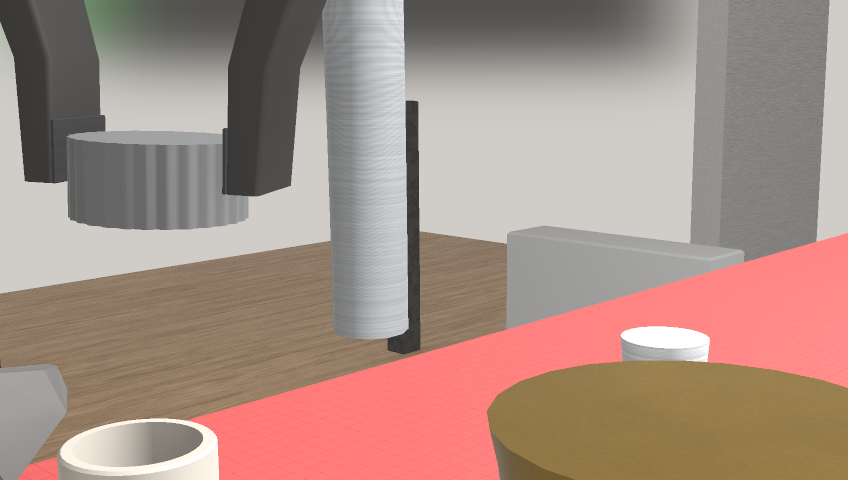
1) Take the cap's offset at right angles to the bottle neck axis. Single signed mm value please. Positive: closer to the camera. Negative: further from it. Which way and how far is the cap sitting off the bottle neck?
-23.4
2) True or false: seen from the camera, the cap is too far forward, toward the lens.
False
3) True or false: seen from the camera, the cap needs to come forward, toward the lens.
True
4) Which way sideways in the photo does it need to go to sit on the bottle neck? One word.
left
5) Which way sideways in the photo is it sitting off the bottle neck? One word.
right
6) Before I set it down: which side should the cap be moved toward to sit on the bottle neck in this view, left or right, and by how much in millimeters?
Left, 7.4 millimeters
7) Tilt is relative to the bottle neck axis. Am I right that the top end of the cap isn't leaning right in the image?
No
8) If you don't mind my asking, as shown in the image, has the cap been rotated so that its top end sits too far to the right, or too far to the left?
Its top end sits 2.3° too far to the right.
